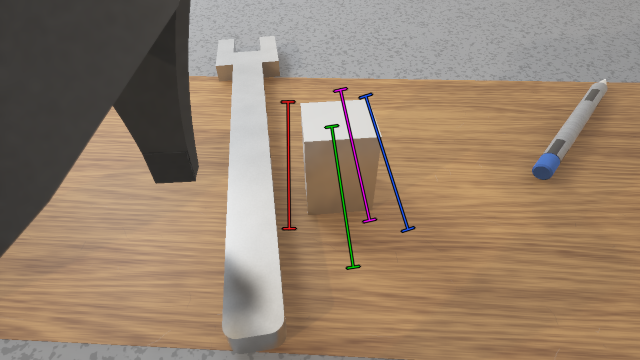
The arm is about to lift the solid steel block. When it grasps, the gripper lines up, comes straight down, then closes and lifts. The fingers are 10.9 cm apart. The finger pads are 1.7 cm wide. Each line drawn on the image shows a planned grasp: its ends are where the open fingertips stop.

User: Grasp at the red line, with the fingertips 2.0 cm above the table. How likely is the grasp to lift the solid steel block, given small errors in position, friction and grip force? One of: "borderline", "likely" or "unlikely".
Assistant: unlikely

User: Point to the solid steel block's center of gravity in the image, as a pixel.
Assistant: (337, 158)
